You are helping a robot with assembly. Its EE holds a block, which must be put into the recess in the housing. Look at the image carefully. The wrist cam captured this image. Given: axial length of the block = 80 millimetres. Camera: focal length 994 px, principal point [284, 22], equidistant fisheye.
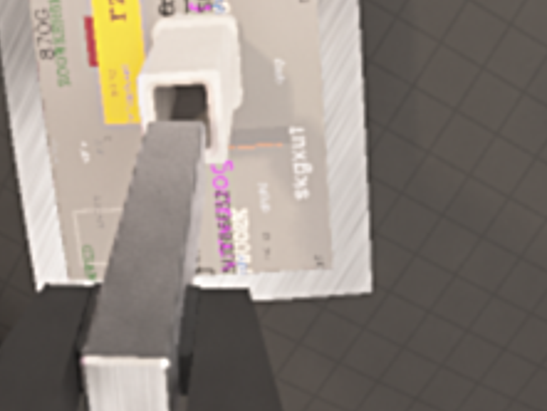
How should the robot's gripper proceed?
Tilt the block's tail end 5 degrees towards the camera, pivoting on its tip. Turn it 4 degrees counterclockwise, as seen from its tail end. Move the block 0.9 mm left. Then guide it straight in.
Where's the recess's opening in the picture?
[181, 120]
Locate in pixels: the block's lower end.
[176, 154]
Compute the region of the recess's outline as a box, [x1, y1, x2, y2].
[150, 84, 212, 155]
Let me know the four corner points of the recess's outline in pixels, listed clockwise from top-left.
[150, 88], [206, 84], [212, 151], [157, 155]
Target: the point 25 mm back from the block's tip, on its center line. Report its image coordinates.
[165, 212]
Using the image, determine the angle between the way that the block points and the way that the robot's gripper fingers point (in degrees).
0
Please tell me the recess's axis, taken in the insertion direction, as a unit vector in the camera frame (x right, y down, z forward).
[-0.01, -0.21, 0.98]
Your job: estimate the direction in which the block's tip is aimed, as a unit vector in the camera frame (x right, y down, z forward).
[-0.02, -0.30, 0.96]
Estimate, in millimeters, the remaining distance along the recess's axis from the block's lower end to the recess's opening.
22.2 mm
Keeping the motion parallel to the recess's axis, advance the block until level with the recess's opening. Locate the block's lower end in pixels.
[185, 120]
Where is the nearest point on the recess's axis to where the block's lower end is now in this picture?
[172, 153]
